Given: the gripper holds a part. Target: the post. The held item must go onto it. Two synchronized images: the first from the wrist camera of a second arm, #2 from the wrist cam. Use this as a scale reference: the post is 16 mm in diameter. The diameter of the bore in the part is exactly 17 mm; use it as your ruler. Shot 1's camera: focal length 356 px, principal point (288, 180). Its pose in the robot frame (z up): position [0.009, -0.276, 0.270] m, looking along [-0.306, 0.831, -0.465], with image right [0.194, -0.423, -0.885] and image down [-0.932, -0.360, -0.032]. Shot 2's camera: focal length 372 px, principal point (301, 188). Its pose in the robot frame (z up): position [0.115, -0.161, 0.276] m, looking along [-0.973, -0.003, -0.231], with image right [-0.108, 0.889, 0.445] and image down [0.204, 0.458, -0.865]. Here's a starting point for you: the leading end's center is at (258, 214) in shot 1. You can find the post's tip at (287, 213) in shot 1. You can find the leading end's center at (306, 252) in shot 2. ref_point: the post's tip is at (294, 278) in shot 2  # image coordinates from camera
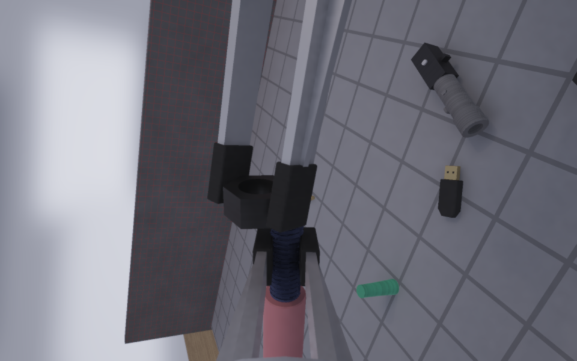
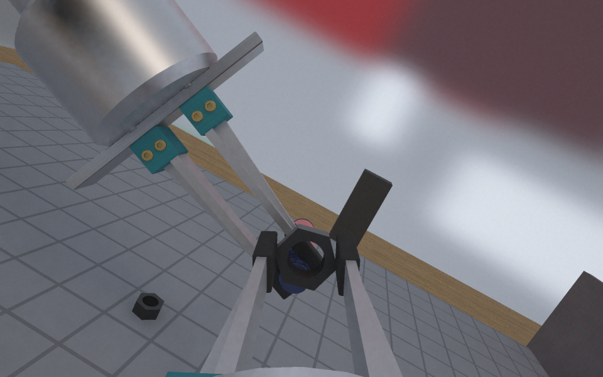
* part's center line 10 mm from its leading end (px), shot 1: (258, 193)
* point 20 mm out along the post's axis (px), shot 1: (288, 172)
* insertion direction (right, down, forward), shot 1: [-0.03, 0.92, 0.38]
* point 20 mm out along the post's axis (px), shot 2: (292, 291)
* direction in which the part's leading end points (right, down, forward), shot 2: [0.02, -0.05, 1.00]
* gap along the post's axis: 2.7 mm
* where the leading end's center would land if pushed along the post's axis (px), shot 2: (306, 251)
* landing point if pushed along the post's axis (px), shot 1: (258, 220)

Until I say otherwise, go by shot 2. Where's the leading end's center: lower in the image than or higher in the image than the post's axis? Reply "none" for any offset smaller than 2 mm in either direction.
higher

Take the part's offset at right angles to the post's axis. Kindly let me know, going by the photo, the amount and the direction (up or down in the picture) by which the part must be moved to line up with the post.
Down, 13.7 mm

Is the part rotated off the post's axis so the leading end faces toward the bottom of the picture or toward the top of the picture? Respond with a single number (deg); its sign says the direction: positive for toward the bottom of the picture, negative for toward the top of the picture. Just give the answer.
-0.7

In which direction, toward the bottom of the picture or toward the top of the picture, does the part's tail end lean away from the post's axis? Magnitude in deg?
0.7° down

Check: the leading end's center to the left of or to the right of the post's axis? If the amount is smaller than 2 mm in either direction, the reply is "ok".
right
